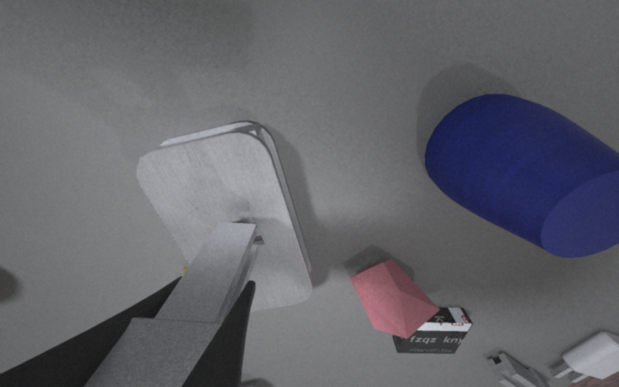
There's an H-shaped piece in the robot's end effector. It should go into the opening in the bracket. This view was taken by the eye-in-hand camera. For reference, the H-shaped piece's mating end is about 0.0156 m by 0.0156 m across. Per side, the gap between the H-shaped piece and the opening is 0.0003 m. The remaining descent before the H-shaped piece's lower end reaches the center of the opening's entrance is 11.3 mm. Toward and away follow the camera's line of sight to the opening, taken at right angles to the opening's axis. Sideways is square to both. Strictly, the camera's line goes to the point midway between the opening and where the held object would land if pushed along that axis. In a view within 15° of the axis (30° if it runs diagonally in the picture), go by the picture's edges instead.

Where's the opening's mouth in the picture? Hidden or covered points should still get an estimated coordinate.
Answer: x=242, y=235
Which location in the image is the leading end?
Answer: x=239, y=238
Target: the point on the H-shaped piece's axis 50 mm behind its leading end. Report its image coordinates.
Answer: x=181, y=357
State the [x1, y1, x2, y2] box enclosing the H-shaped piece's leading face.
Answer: [219, 221, 257, 253]
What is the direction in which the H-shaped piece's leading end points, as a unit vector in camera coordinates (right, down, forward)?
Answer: [0.05, -0.45, 0.89]
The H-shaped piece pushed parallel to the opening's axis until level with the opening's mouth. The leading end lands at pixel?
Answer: x=244, y=222
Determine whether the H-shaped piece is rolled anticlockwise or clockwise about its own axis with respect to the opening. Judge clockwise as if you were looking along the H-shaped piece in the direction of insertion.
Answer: clockwise
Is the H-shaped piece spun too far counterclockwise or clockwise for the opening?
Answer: Clockwise
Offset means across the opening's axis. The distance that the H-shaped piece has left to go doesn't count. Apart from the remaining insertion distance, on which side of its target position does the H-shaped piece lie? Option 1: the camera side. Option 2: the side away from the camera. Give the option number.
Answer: 1
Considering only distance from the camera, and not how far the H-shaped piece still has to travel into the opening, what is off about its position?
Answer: It is too close to the camera
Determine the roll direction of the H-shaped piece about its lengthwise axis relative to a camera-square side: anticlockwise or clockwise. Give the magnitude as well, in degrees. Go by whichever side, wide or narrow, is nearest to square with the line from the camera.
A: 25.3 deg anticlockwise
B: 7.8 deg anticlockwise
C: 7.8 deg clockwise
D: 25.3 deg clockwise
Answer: A
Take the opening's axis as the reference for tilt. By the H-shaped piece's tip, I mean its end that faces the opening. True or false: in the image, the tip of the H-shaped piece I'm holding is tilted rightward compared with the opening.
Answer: True
